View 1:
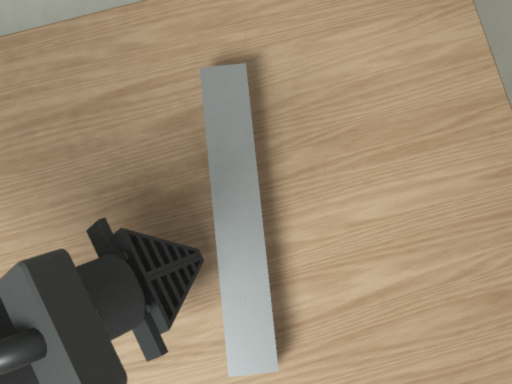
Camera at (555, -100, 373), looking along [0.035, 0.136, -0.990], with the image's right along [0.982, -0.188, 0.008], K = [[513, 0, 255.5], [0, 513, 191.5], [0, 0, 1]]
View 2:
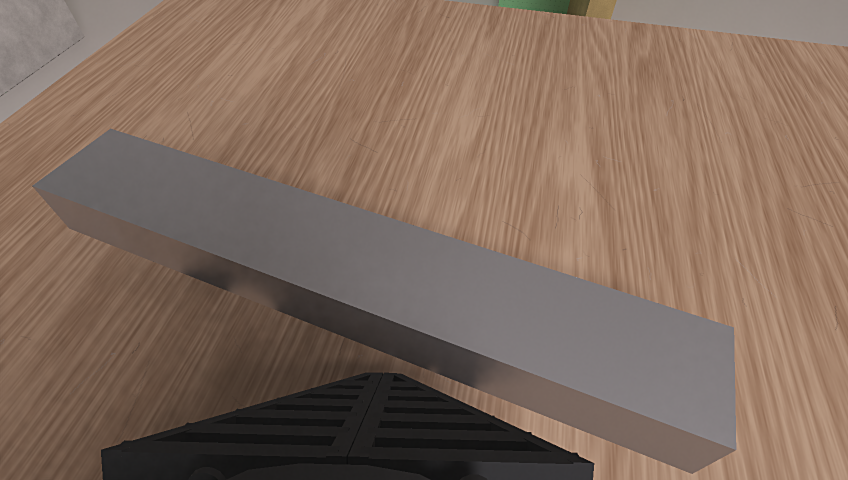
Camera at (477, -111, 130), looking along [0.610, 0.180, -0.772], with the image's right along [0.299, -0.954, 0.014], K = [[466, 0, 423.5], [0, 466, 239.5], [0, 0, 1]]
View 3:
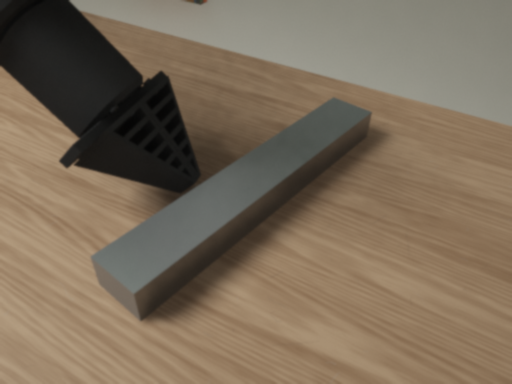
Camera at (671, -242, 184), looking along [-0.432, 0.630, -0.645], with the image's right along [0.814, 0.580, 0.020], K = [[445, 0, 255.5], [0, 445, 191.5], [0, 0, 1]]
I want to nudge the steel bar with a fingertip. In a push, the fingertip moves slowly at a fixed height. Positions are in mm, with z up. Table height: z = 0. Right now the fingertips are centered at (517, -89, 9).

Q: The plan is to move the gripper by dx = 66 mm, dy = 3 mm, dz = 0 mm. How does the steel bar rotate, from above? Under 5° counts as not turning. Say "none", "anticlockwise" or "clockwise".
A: anticlockwise

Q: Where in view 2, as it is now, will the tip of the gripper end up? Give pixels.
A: (442, 219)

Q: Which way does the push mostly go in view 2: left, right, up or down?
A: up

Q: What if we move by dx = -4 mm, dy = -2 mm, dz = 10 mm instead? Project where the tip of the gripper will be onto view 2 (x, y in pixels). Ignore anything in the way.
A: (381, 400)
